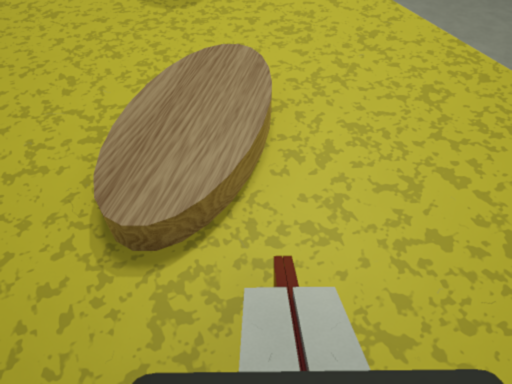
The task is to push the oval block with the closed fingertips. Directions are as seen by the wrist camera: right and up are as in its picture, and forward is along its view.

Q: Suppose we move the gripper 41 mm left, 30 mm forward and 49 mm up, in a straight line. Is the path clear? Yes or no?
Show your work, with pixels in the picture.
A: Path of the gripper's tip: (282, 276) to (198, 167)
Height above the table: 14 mm to 25 mm
After 54 mm, a finger hits the oval block at (207, 194).
Answer: No

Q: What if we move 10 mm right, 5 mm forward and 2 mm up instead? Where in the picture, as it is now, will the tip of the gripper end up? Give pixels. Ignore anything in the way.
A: (305, 269)

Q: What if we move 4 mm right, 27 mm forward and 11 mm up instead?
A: (287, 243)

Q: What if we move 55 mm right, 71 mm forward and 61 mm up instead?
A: (364, 152)
